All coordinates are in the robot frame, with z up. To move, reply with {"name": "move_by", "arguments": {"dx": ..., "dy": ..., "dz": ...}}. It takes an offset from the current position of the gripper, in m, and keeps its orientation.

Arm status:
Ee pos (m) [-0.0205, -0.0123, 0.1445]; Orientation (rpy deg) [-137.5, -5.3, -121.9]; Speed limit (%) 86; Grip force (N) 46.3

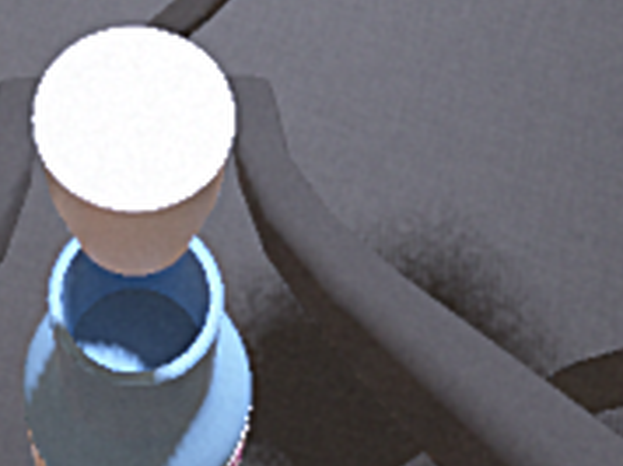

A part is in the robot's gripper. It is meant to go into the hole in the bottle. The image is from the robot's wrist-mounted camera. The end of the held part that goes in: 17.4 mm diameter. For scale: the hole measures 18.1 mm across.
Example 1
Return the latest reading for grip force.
46.3 N
